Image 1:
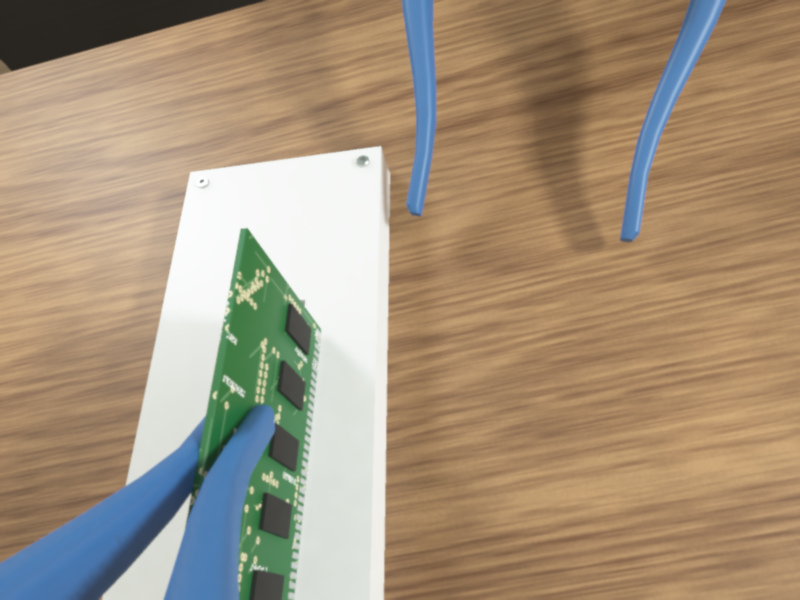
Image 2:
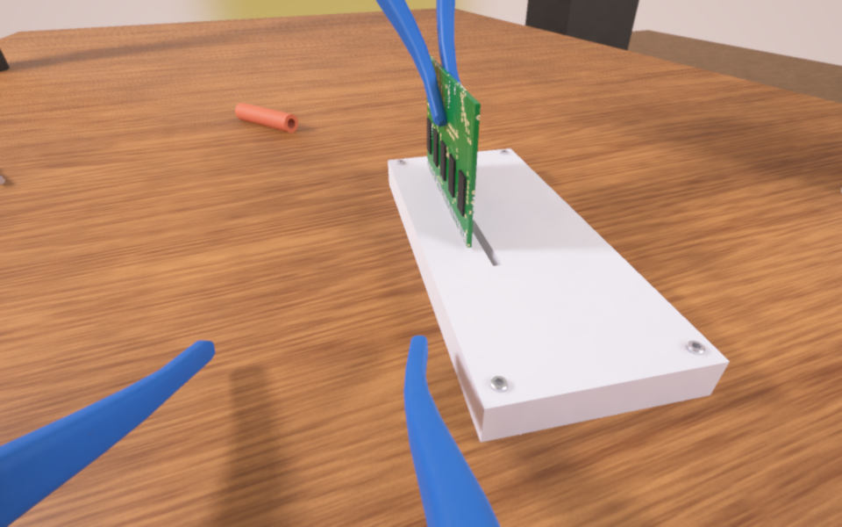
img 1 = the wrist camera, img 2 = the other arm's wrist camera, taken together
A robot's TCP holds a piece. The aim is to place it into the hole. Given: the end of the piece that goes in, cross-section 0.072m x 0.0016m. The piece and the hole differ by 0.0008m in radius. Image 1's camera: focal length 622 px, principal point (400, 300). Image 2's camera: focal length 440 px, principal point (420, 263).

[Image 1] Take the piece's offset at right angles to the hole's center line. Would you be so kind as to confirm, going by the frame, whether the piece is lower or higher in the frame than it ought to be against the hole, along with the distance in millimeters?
Lower, 9.5 mm

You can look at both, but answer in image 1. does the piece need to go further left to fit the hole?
yes

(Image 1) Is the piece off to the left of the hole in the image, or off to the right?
It's off to the right.

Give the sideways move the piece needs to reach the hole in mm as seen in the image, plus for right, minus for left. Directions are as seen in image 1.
-5.5 mm

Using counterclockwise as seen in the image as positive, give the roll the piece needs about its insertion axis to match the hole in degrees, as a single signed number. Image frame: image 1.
1.7

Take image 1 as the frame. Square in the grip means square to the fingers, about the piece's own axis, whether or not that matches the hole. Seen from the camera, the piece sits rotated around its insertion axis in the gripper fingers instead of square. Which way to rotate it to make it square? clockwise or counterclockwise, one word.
counterclockwise

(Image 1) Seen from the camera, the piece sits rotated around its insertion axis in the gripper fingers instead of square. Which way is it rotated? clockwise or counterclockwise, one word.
clockwise

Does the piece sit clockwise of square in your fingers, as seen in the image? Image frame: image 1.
Yes
